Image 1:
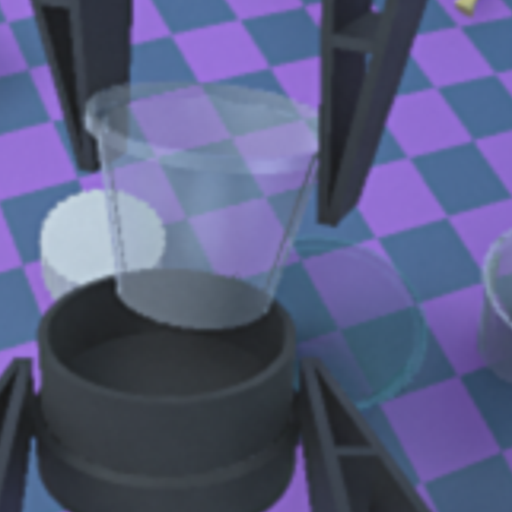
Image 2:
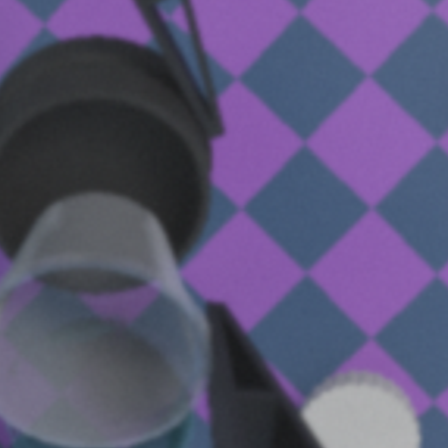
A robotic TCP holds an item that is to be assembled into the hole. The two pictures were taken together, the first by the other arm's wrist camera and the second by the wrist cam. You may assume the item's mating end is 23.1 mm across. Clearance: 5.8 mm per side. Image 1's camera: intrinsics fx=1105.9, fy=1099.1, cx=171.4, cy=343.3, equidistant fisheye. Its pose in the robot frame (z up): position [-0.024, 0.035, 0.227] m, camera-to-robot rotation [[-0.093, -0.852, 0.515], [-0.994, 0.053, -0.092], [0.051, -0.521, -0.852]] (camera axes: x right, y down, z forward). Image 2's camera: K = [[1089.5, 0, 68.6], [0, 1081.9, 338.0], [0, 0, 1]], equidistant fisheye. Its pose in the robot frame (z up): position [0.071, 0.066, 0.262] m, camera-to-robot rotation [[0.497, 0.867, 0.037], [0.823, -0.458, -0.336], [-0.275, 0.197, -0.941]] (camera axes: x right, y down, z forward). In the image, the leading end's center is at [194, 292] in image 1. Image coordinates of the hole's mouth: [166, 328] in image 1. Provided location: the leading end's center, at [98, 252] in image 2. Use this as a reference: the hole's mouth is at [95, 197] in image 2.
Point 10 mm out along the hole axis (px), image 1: [166, 268]
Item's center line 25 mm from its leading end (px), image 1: [211, 135]
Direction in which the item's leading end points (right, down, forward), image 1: [-0.09, 0.87, 0.48]
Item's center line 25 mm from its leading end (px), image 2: [89, 349]
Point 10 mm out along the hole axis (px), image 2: [95, 226]
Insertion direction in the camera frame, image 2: [0.02, -0.57, 0.82]
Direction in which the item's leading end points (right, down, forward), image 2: [0.07, -0.63, 0.77]
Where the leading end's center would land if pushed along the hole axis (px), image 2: [98, 248]
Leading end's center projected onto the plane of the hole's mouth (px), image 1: [194, 299]
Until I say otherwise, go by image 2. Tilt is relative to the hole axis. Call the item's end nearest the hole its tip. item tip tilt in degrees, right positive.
3.0
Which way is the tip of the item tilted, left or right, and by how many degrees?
Right, 3.0 degrees
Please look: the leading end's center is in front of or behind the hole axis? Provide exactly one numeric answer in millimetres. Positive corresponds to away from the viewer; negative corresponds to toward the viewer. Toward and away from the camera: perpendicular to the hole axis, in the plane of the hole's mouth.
9.6
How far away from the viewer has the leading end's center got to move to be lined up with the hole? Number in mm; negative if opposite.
-9.6
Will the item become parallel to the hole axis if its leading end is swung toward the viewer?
No
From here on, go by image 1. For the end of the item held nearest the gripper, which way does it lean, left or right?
right
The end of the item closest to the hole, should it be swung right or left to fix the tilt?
It should be swung right.
